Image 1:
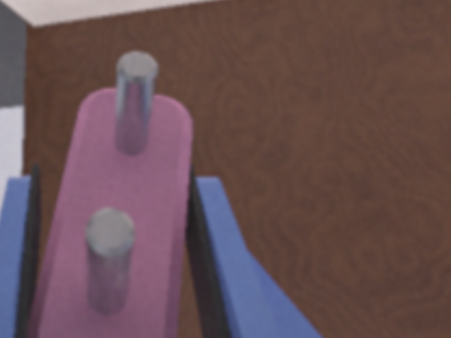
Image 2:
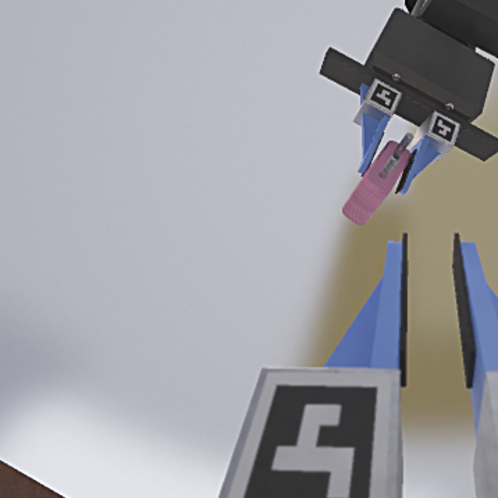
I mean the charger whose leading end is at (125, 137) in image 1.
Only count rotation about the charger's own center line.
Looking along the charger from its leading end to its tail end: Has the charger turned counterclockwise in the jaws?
no
